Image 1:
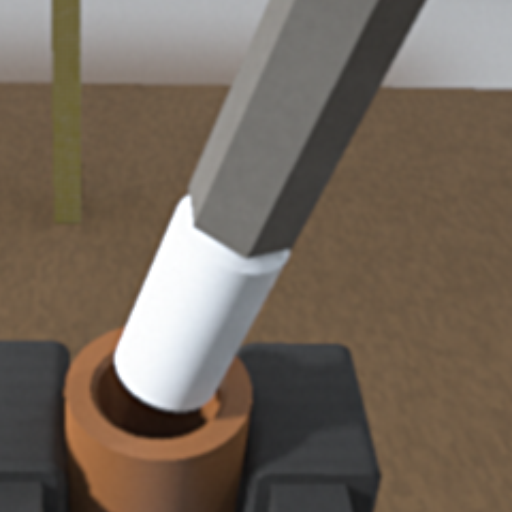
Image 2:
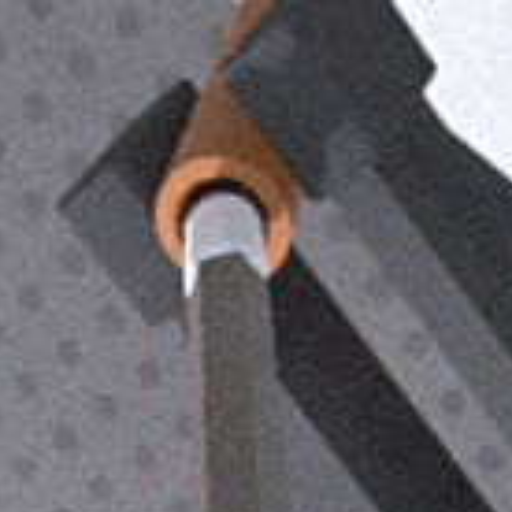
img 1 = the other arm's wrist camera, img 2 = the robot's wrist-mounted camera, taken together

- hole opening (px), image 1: (158, 388)
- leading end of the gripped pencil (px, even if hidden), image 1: (162, 378)
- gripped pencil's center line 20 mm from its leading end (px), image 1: (275, 144)
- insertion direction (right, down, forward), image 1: [-0.02, 0.64, 0.77]
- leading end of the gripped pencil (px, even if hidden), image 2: (223, 230)
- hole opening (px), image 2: (223, 223)
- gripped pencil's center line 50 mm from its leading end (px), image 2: (238, 468)
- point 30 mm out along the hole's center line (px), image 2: (154, 405)
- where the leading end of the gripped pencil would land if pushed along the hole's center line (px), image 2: (225, 224)
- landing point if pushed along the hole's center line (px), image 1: (161, 390)

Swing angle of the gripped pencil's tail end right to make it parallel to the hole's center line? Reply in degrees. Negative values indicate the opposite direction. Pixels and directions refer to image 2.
-8

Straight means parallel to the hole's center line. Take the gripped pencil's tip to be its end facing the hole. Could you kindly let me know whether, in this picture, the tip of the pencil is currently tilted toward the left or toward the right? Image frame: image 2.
The tip is tilted toward the left.

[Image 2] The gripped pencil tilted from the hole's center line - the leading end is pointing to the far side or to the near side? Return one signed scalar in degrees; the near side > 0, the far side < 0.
-13

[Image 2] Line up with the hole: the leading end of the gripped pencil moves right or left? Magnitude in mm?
left, 0.2 mm
